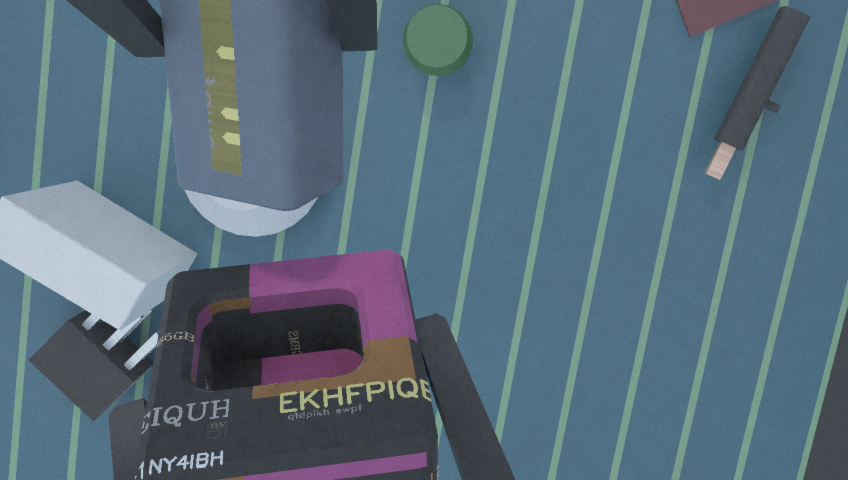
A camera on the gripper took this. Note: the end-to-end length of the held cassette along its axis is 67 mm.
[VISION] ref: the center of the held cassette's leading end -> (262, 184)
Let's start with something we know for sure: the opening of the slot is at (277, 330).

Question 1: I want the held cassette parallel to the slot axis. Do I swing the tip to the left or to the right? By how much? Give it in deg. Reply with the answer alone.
6° right

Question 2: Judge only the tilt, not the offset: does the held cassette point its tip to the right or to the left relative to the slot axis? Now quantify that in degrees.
6° left

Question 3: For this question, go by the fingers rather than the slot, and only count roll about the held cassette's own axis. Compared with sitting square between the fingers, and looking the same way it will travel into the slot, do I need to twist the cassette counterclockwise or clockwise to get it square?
counterclockwise

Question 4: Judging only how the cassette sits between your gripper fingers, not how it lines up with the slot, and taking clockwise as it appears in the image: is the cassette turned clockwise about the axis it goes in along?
Yes

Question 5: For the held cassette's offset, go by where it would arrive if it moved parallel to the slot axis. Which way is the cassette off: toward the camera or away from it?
Away from the camera, 21 mm.

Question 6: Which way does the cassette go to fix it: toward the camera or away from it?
Toward the camera, 21 mm.

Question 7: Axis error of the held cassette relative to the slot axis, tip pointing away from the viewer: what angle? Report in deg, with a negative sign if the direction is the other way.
-12

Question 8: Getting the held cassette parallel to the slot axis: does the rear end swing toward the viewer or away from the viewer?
toward

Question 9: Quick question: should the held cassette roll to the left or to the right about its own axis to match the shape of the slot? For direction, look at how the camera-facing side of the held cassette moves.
right

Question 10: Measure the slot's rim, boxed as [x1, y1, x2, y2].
[186, 280, 365, 388]

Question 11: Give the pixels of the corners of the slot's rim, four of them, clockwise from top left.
(197, 297), (355, 280), (365, 367), (186, 388)

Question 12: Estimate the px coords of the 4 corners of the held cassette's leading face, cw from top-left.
(175, 187), (238, 159), (346, 180), (290, 212)

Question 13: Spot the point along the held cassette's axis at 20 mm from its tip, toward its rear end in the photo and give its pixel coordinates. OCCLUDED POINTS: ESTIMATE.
(256, 71)

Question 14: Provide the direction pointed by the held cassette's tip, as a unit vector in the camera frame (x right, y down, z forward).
[-0.03, 0.91, 0.41]

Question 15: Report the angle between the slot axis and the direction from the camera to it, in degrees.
48

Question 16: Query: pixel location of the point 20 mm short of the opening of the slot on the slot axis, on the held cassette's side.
(259, 235)

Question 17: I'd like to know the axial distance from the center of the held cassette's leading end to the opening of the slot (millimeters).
16

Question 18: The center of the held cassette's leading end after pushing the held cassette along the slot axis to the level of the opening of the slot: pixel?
(274, 253)

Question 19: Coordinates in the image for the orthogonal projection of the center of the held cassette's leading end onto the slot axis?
(263, 257)
